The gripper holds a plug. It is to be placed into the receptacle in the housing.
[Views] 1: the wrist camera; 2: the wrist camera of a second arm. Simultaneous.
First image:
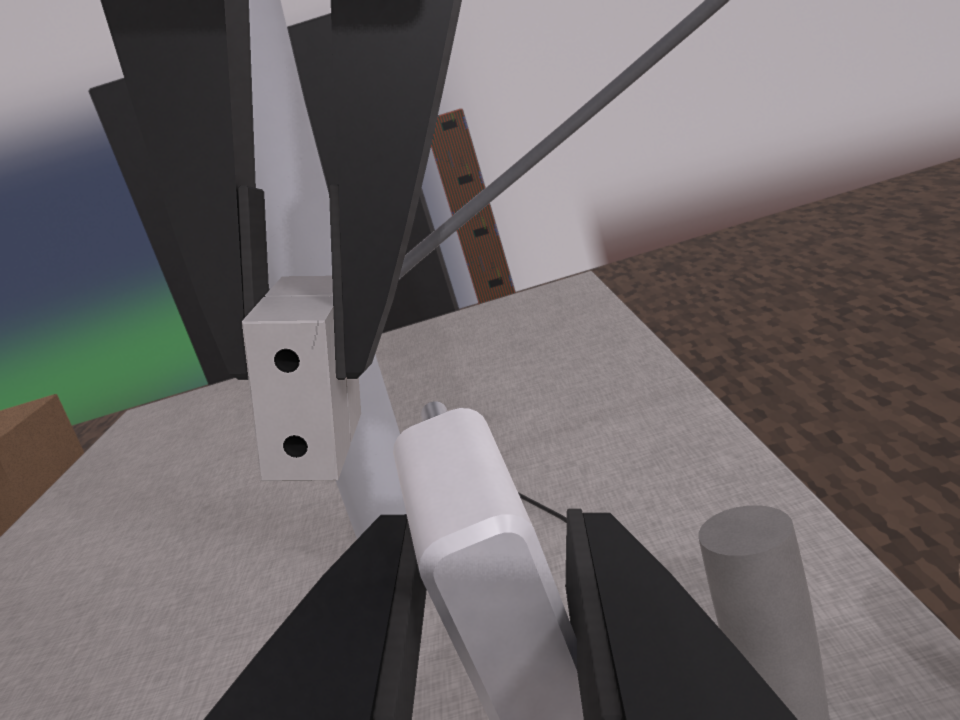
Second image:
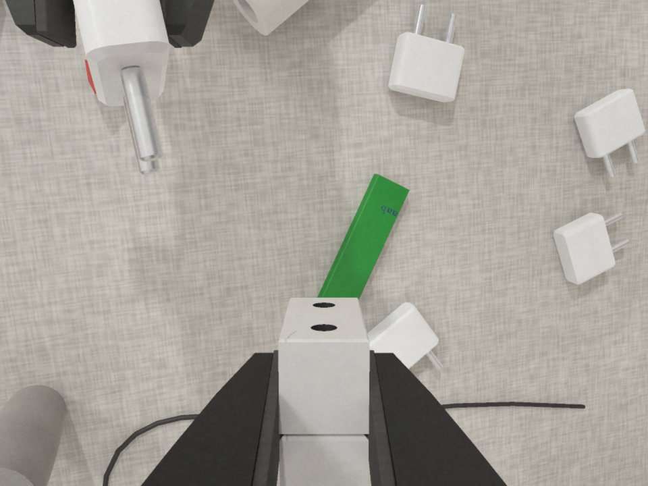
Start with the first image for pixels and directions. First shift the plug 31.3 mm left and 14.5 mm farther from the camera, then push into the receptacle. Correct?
Not yet. Tilt the plug's tail end 13° left, pivoting on its tip. Roll it 18° clockwise, as seen from its tail end. Then make that move, and slide it straight in.
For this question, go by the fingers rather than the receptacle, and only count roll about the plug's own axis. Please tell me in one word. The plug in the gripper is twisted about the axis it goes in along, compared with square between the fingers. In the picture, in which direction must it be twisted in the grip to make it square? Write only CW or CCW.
CW
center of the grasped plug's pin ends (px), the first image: (452, 457)
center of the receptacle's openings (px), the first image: (291, 404)
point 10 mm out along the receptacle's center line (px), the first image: (280, 424)
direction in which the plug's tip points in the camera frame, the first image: [-0.20, -0.40, 0.89]
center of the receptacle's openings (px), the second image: (323, 315)
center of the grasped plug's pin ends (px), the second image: (151, 166)
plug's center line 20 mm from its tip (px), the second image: (128, 67)
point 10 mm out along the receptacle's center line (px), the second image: (323, 268)
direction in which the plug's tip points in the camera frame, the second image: [0.21, 0.98, 0.05]
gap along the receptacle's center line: 31.0 mm
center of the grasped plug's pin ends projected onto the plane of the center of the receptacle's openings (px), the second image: (156, 319)
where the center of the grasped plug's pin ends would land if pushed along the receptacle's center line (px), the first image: (459, 388)
